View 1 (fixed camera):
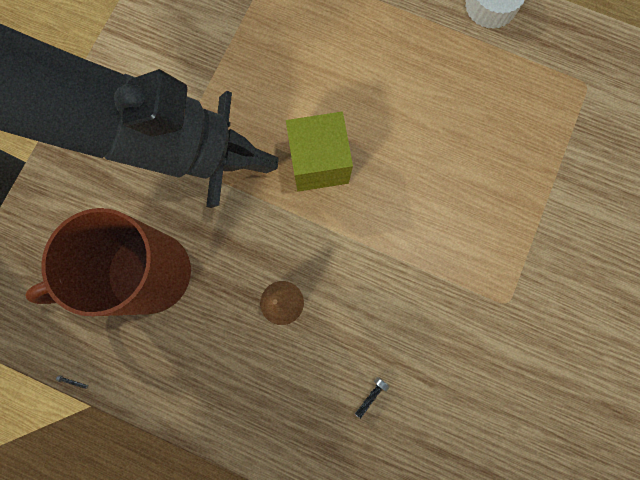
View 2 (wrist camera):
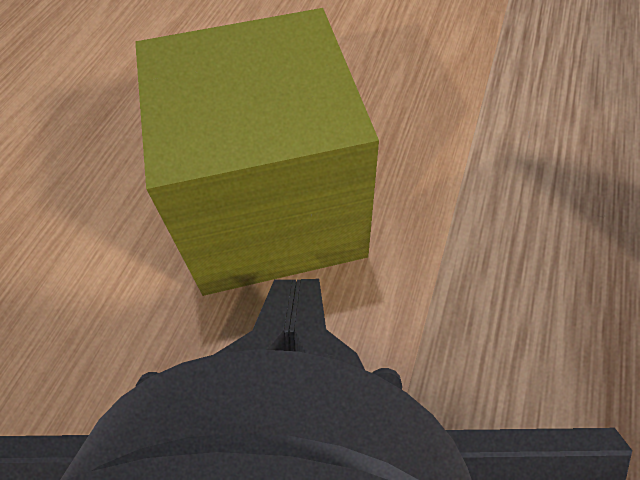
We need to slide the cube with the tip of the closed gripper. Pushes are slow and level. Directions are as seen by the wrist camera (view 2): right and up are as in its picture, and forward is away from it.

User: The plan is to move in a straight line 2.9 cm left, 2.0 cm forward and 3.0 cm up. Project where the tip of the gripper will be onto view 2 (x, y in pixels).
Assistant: (207, 209)

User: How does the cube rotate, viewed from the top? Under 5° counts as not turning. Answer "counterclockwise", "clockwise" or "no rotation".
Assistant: clockwise
